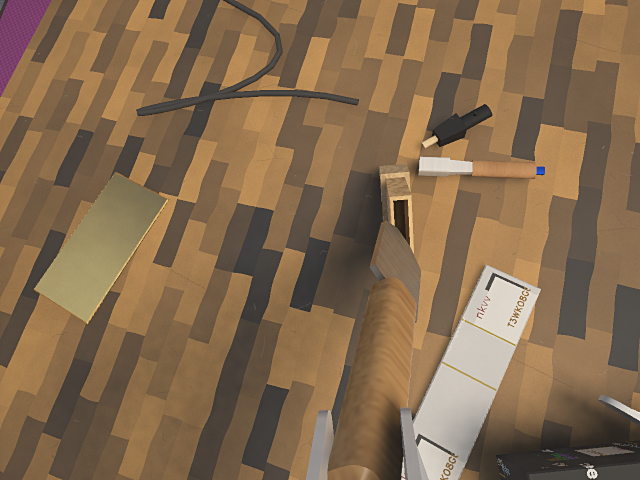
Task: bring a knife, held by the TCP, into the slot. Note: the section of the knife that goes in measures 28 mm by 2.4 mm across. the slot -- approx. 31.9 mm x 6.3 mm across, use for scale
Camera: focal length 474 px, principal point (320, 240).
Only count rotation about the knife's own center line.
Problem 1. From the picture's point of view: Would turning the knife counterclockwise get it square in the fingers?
No

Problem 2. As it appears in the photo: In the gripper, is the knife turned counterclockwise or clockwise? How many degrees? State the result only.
Counterclockwise, 29 deg
